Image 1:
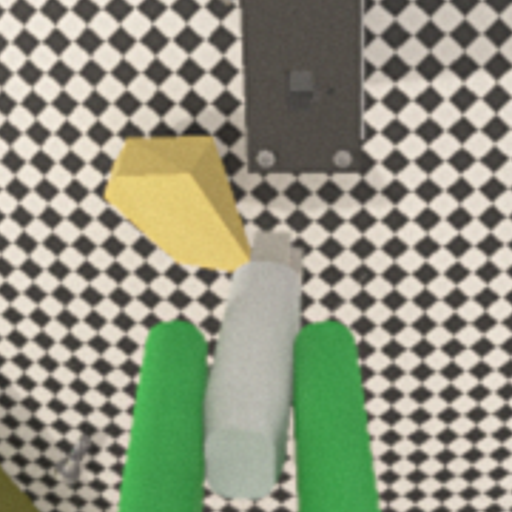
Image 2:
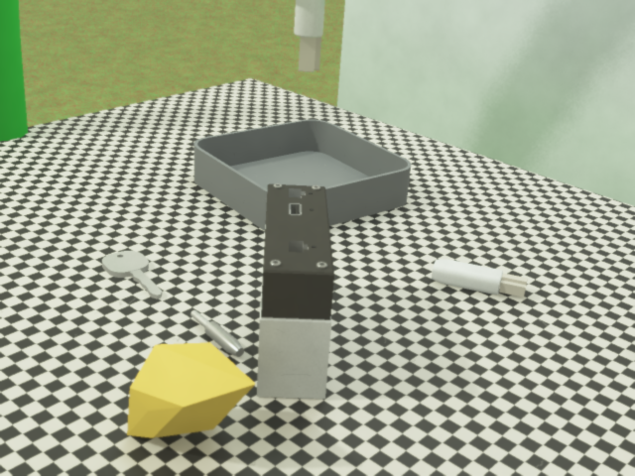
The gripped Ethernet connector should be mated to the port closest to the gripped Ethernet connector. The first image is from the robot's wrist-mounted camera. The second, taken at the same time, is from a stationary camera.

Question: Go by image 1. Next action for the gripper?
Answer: Roll the gripped Ethernet connector 2° anticlockwise, as seen from its rear end. Then guide it straight in.

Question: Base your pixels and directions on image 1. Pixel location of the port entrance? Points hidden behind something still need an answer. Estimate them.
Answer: (298, 91)

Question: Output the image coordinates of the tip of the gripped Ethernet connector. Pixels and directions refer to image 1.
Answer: (273, 257)

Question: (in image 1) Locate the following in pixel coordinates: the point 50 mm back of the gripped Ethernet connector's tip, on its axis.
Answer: (244, 436)

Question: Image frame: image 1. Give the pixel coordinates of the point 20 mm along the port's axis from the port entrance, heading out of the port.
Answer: (294, 121)

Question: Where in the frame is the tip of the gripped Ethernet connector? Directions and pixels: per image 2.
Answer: (306, 68)

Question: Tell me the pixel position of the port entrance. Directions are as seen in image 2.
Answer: (295, 246)

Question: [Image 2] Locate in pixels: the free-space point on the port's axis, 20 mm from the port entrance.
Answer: (298, 207)

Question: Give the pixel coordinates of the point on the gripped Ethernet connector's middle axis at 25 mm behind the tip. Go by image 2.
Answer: (309, 8)

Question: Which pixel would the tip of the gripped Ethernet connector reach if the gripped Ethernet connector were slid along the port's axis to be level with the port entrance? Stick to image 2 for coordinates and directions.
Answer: (295, 246)

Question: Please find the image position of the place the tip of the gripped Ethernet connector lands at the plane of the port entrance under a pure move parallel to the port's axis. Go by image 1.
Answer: (298, 91)
